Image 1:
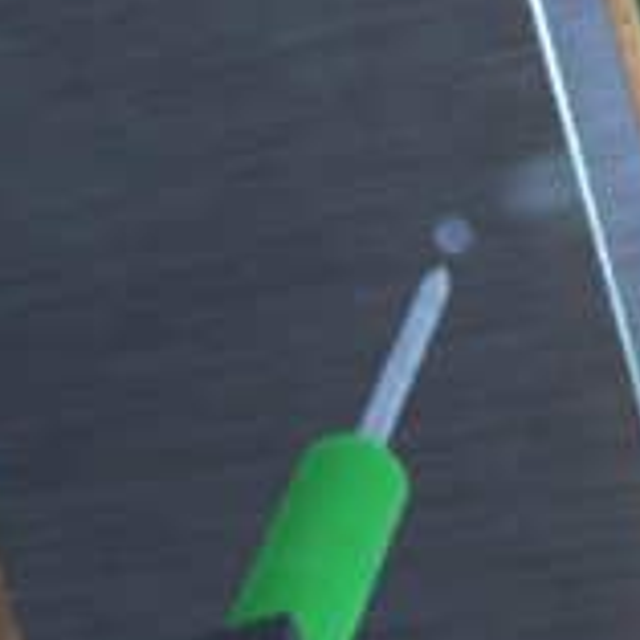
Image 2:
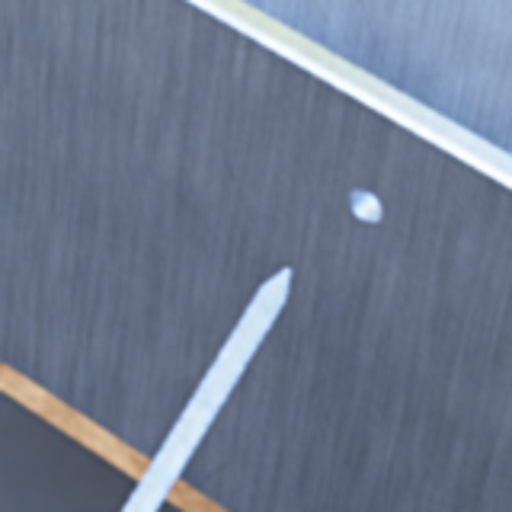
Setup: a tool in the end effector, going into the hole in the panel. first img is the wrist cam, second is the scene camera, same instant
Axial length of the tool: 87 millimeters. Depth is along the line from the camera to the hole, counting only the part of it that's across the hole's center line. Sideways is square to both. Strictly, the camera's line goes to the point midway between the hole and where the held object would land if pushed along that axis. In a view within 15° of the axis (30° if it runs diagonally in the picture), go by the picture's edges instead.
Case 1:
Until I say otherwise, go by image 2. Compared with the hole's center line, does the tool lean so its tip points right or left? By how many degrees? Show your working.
Tip at (288, 269)
20 mm back along its center line: (184, 437)
If it were straight, that would be at (142, 415)
The difference has a component of 45.6 px right
At about 12.93 px/mm, that's 45.6 / 12.93 = 3.5 mm
Its back end leans asin(3.5 / 20) = 10° that way, so its tip points left
=> 10 degrees left

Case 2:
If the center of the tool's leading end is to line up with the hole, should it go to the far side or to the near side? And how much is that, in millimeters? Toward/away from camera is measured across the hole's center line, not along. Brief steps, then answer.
Image 2: tip at (288, 269), hole at (365, 205)
Image 1: tip at (443, 268), hole at (453, 235)
Let g be the gap along the axis, d the offset away from image 2's camera, and s the offset to the right in image 2
s ≈ -0.8 mm
In image 2 it looks 8.1 mm out along the axis: 0.8 g + 0.6 d = 8.1
In image 1 it looks 1.2 mm across the axis (right is positive): -0.82 d + 0.57 s = 1.2
Solving: g = 11.6 mm, d = -2.0 mm
=> 2.0 mm to the far side

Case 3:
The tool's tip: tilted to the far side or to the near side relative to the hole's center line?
Far side

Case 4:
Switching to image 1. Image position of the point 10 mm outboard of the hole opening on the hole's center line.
(423, 267)

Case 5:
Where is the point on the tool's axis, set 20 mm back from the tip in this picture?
(391, 390)

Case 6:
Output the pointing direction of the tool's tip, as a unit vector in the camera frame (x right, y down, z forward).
[0.28, -0.38, 0.88]

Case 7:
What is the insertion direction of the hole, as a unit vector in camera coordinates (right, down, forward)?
[0.34, -0.20, 0.92]

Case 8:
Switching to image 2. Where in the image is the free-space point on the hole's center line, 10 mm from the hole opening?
(296, 274)

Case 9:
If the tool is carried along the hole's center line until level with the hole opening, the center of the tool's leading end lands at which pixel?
(368, 189)

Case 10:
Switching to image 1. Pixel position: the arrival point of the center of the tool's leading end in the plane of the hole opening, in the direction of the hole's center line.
(478, 231)
